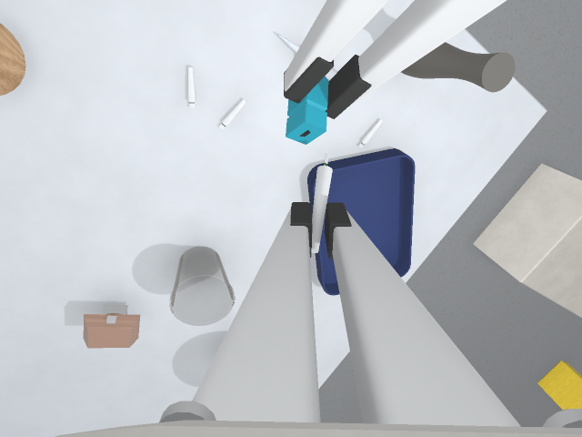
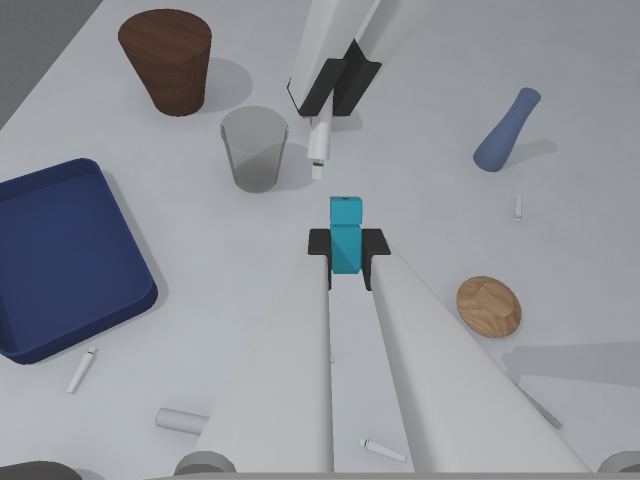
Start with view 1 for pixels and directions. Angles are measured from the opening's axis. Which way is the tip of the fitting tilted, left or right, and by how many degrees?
Right, 4.8 degrees
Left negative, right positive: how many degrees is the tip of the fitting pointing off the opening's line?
4.8°
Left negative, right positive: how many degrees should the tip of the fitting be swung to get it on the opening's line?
-4.8°
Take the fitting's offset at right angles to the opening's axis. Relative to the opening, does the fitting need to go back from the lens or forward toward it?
Forward toward the lens, 4.9 mm.
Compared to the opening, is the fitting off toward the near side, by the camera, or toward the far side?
Toward the far side, 4.9 mm.
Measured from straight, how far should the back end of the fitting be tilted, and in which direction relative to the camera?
3.5°, away from the camera
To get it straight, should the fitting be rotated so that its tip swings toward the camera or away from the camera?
Toward the camera
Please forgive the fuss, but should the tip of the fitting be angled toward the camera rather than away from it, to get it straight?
Yes
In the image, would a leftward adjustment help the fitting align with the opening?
Yes
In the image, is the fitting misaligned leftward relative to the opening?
No
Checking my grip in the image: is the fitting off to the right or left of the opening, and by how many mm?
Right, 8.3 mm
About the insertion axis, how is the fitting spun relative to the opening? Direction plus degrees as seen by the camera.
CCW 33.0°
